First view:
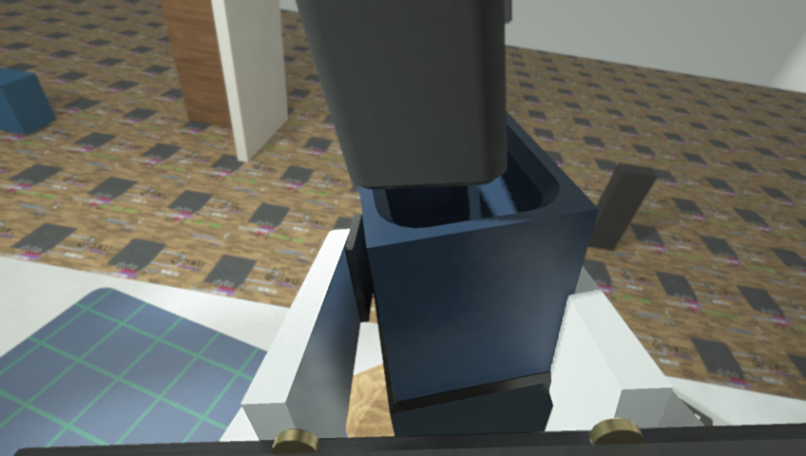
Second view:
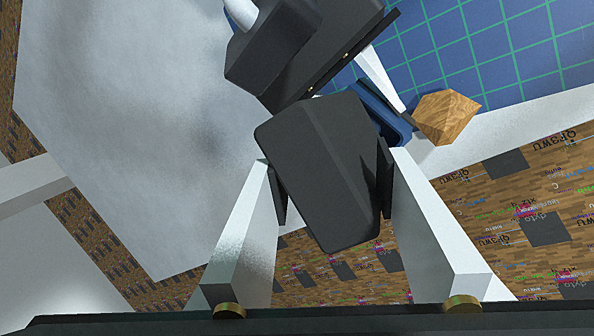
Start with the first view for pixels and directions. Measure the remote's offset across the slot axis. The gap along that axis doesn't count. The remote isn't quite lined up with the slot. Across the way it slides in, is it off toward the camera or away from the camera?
toward
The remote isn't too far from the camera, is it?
No, it isn't.
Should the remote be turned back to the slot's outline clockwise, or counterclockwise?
counterclockwise
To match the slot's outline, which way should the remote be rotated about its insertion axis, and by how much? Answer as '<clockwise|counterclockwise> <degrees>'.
counterclockwise 20
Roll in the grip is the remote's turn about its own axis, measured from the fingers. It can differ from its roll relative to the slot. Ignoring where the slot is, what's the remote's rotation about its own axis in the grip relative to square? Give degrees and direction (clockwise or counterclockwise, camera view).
25° counterclockwise
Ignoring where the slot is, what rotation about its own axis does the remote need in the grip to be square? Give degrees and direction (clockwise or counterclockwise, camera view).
25° clockwise
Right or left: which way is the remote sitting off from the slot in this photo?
right
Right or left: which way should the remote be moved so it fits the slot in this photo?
left
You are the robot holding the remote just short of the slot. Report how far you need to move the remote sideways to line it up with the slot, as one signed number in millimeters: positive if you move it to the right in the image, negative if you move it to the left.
-1 mm
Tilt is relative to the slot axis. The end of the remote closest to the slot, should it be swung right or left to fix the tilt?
It should be swung left.
